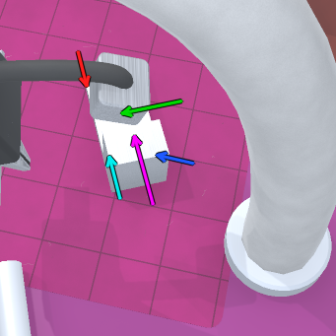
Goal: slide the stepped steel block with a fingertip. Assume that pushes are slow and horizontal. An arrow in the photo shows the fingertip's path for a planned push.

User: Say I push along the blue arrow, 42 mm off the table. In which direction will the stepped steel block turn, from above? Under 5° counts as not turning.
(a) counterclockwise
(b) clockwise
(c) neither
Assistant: b
